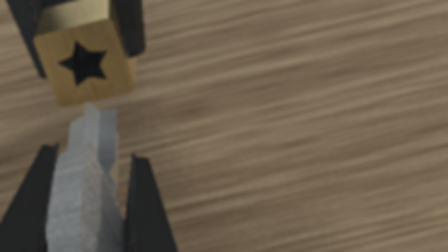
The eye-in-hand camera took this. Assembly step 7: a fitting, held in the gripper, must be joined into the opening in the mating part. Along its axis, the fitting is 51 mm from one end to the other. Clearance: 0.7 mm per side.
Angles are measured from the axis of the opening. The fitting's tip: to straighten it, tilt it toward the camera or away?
Away, by 2°.

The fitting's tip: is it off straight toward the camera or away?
Toward, by 2°.

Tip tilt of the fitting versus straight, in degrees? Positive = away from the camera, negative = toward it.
-2°

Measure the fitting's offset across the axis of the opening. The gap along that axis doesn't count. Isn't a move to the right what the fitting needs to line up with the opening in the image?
No

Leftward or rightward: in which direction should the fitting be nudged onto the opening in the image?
Leftward

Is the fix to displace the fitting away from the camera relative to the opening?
Yes

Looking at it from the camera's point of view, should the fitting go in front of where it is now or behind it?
behind

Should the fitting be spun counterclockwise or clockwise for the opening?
Clockwise

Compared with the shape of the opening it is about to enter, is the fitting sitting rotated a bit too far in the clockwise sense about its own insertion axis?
No
